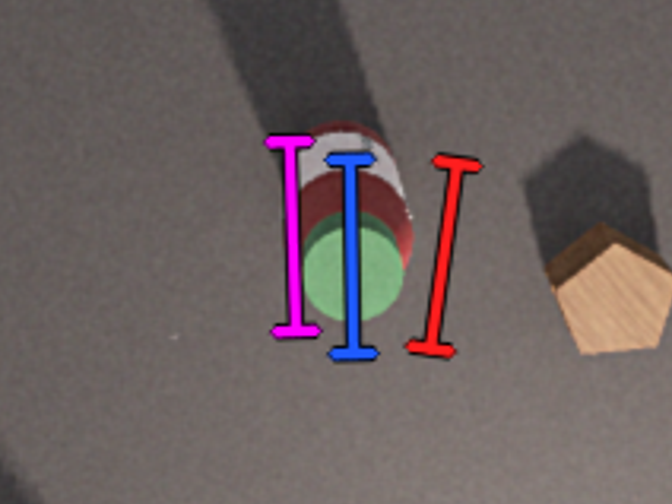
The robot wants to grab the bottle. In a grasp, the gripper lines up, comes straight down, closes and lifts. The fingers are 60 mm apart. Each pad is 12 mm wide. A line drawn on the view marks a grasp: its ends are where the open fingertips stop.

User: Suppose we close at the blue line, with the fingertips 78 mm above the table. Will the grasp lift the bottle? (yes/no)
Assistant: yes
